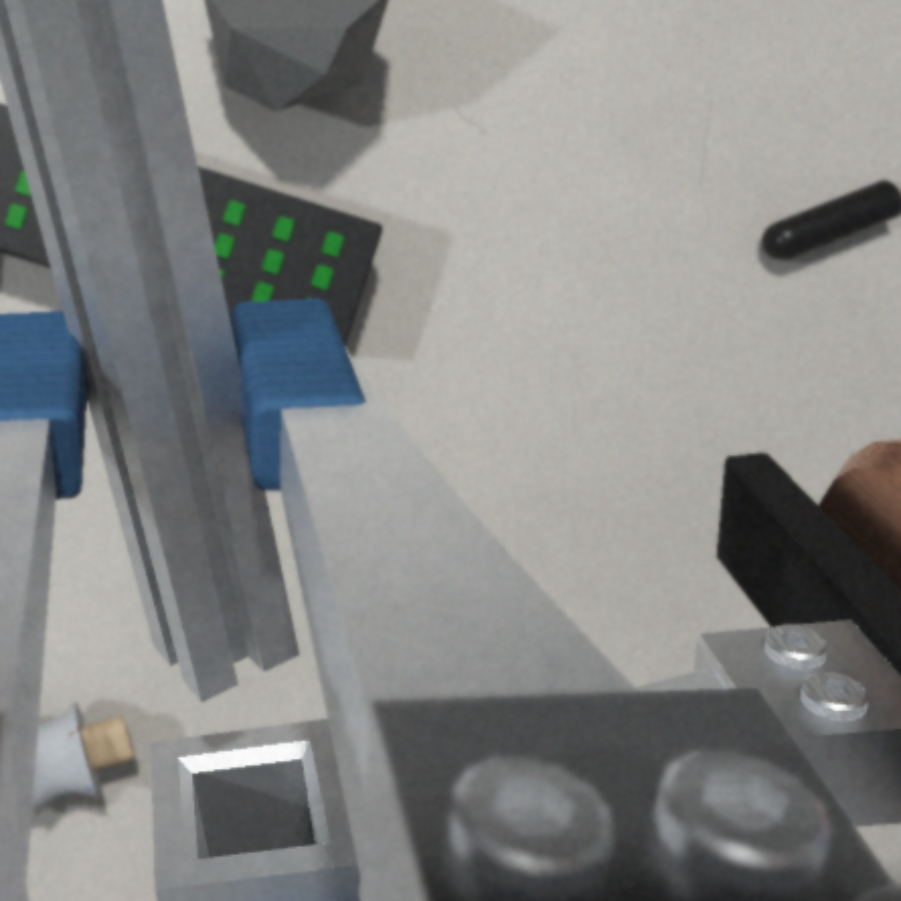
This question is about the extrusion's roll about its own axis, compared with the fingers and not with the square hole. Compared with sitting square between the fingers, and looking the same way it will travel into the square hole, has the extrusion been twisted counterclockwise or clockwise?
counterclockwise
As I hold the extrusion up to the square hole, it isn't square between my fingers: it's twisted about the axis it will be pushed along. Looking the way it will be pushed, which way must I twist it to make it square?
Clockwise
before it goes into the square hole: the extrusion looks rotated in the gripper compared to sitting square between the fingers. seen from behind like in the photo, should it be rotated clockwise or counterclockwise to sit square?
clockwise
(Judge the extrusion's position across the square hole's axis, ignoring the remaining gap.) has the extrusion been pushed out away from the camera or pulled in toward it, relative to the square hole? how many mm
pushed out away from the camera, 6.2 mm
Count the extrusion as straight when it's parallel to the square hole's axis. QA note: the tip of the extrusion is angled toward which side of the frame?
Right
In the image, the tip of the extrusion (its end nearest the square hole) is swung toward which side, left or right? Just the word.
right
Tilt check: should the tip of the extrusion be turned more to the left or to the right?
left
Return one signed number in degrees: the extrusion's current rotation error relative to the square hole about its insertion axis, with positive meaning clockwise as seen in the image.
-24
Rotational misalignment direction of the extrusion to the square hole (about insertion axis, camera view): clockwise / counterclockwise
counterclockwise
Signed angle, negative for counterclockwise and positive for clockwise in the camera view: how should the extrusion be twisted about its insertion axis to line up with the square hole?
24°
